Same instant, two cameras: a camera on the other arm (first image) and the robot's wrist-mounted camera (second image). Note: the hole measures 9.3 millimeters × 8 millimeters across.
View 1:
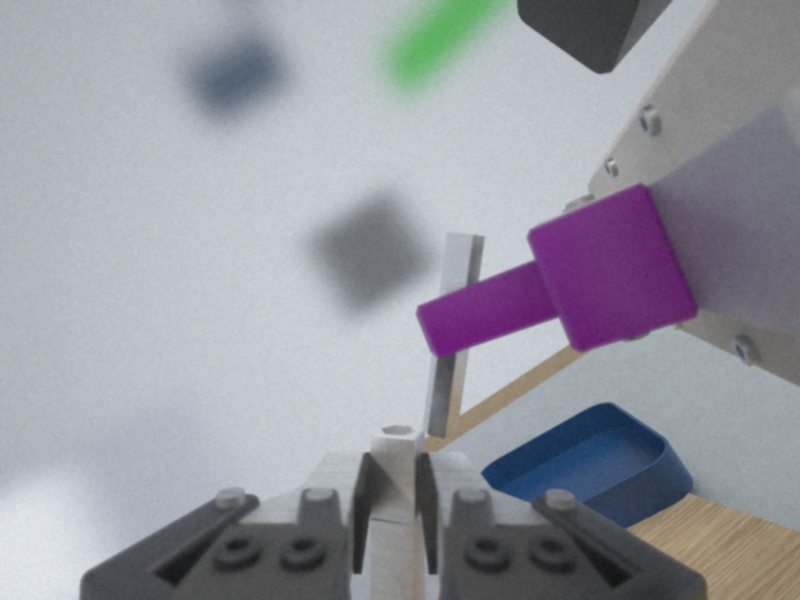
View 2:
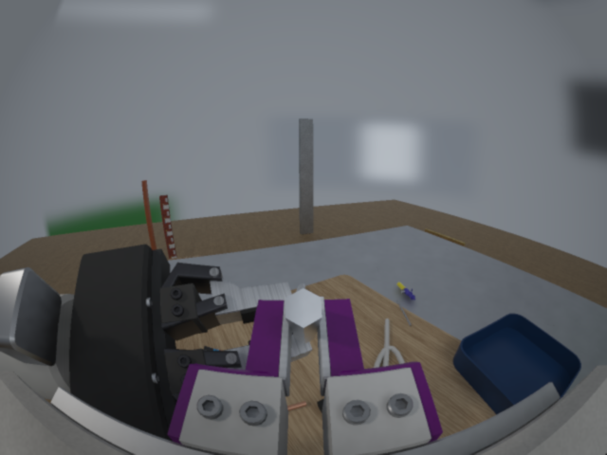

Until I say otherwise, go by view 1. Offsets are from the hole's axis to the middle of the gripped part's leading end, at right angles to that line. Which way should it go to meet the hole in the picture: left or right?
Left

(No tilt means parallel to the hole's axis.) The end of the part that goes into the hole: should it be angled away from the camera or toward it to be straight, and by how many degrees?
Toward the camera, 10°

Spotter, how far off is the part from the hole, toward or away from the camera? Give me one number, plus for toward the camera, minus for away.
+2.8 mm

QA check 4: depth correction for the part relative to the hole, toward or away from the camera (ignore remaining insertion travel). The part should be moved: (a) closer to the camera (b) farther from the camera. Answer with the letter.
b

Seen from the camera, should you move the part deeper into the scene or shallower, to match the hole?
Deeper

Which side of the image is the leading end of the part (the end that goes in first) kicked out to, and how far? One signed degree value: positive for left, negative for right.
7°

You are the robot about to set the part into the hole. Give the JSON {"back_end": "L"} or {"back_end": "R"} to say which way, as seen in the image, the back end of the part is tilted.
{"back_end": "R"}

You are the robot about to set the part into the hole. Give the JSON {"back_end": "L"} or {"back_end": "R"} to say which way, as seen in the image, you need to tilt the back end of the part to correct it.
{"back_end": "L"}
